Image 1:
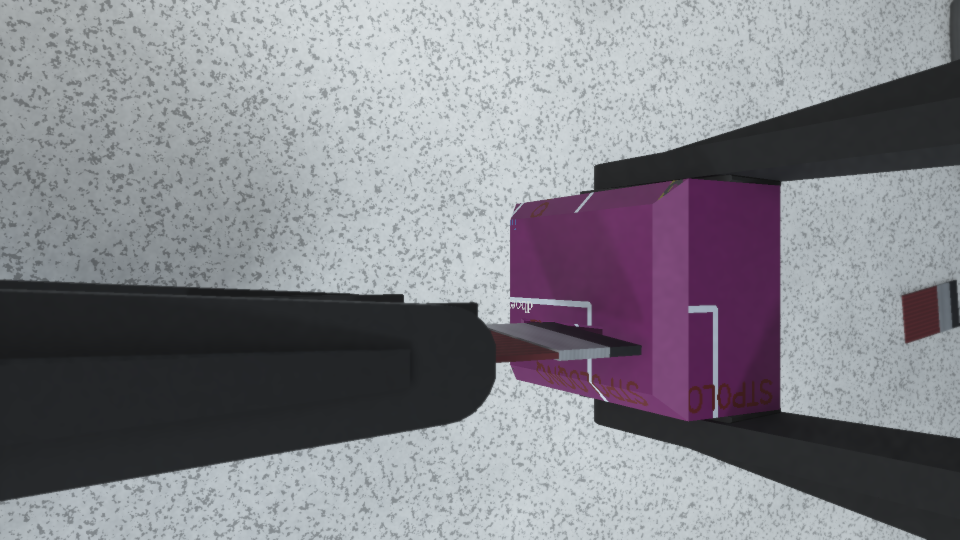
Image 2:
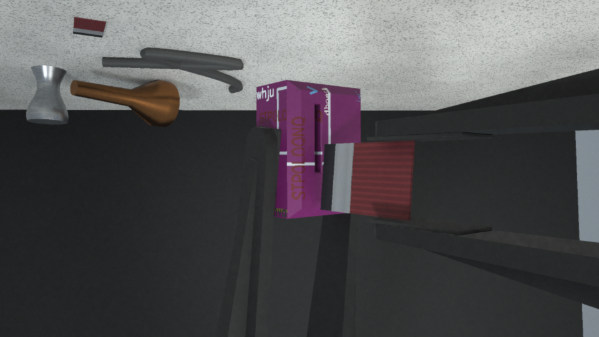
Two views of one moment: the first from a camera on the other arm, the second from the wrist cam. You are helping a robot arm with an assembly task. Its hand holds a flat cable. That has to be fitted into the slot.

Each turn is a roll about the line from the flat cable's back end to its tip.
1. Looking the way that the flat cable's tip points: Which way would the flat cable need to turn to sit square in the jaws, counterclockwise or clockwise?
Counterclockwise
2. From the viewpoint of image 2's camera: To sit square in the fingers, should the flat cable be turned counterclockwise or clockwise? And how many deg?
Counterclockwise, 4 deg
